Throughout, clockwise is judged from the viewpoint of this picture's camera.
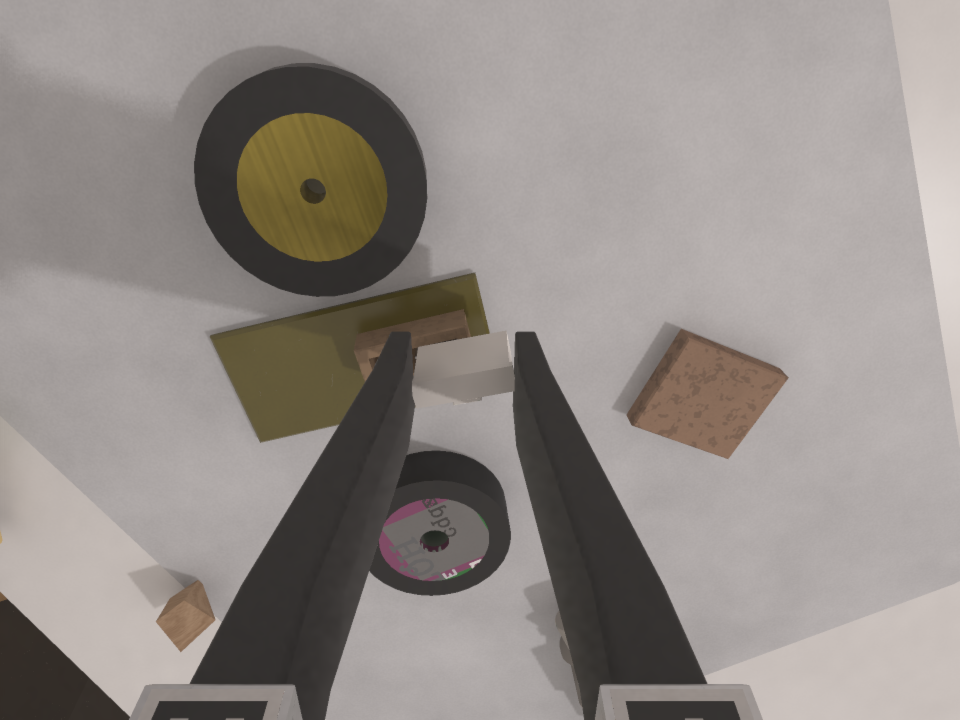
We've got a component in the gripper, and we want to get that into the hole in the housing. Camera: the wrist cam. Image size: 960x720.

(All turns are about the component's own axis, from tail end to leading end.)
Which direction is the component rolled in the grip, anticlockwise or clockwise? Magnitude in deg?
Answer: 12 degrees anticlockwise

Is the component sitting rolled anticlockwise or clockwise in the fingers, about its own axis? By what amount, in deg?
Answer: 12 degrees anticlockwise
